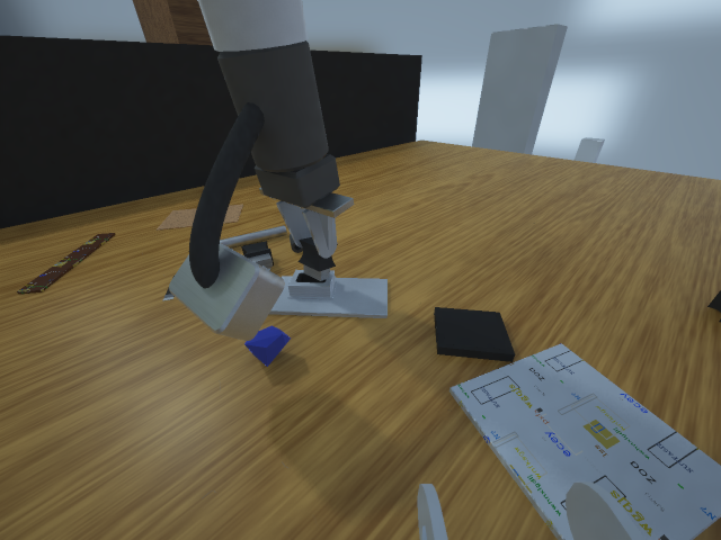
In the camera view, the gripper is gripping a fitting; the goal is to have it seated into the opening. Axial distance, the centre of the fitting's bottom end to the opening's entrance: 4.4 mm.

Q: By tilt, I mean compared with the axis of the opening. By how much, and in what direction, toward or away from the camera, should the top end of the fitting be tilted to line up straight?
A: 8° toward the camera
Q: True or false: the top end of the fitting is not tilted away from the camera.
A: False
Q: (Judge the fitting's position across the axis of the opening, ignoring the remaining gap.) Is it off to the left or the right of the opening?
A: right
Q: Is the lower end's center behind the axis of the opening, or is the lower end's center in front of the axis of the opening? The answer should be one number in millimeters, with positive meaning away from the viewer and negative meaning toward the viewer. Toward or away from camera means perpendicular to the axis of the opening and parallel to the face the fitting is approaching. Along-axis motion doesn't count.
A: -4.1
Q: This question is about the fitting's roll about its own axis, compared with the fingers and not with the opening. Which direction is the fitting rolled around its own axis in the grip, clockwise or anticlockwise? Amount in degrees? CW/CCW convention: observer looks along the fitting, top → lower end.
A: 0 deg
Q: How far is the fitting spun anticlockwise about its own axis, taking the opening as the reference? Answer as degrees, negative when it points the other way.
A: -35
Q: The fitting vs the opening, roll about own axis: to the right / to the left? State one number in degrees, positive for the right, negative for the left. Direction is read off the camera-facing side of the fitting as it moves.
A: -35
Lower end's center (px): (316, 275)
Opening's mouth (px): (311, 277)
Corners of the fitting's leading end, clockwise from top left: (303, 273), (312, 270), (328, 278), (320, 281)
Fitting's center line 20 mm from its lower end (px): (317, 256)
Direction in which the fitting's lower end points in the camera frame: [-0.11, 0.92, 0.38]
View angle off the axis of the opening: 56 deg
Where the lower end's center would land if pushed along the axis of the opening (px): (316, 279)
